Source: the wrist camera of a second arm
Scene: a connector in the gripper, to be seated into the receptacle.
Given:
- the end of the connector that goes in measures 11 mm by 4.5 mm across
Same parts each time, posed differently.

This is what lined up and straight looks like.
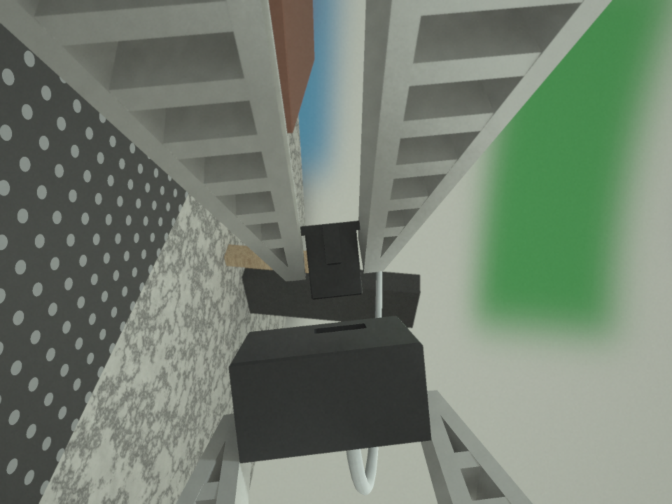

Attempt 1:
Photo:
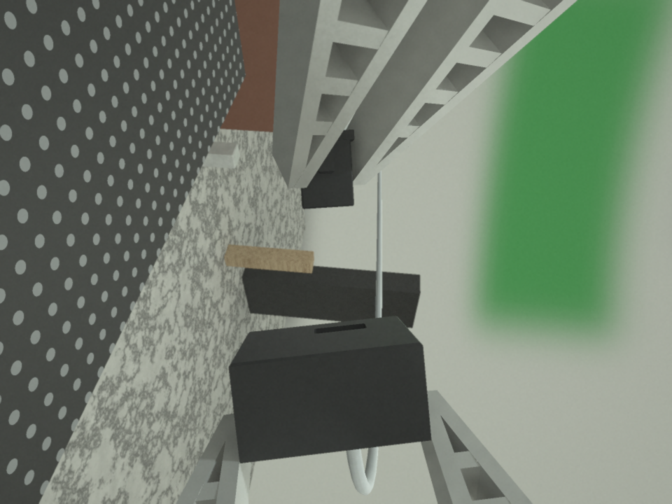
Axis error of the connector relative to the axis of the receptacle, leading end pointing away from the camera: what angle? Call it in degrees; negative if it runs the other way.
+2
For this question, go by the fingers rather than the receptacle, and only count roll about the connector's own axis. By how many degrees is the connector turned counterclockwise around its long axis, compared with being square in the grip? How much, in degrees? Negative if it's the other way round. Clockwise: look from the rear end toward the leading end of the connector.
-31
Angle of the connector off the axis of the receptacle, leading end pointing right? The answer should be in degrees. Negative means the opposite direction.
-2
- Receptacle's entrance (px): (340, 328)
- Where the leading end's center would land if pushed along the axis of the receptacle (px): (340, 328)

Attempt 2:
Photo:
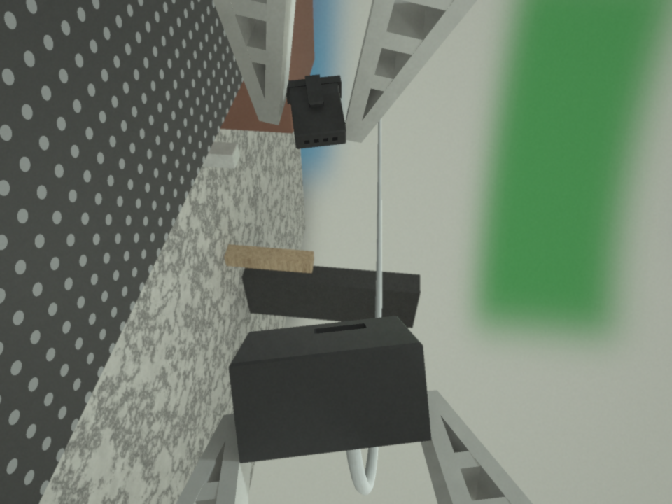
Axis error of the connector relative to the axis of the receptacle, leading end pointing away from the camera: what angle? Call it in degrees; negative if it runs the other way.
-31
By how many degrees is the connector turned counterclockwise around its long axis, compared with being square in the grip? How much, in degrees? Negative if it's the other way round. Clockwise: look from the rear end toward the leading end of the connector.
-9
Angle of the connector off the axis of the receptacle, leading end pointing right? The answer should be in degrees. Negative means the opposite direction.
+2
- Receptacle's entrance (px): (340, 328)
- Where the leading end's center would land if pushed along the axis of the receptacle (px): (340, 328)

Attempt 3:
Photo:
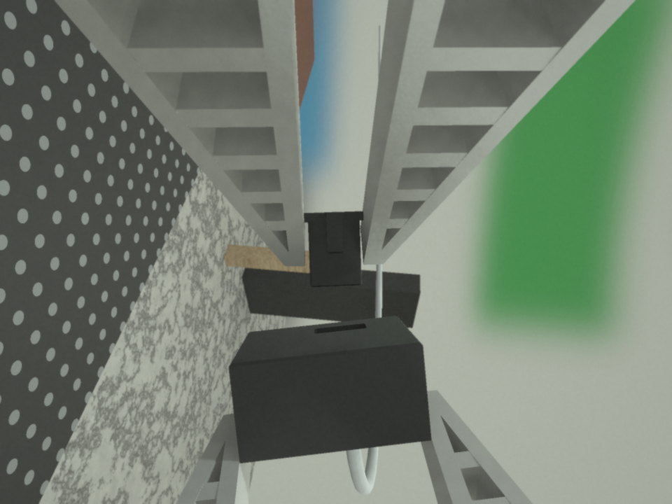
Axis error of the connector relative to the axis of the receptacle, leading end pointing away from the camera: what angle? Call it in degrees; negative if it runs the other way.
0
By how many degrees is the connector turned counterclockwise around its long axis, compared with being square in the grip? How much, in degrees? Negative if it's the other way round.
0
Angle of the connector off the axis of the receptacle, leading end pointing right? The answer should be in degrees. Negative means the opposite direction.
-4
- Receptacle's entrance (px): (340, 328)
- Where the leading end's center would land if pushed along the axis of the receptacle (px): (340, 328)

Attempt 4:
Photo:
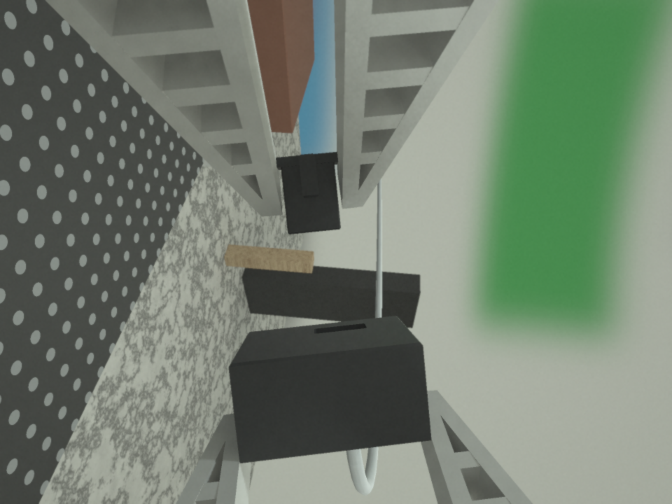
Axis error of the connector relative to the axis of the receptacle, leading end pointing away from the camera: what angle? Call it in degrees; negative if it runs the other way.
0
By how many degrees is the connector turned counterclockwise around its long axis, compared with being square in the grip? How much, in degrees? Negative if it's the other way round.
0
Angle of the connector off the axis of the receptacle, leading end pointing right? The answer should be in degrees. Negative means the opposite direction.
0
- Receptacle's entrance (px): (340, 328)
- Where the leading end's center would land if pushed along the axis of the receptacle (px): (324, 332)
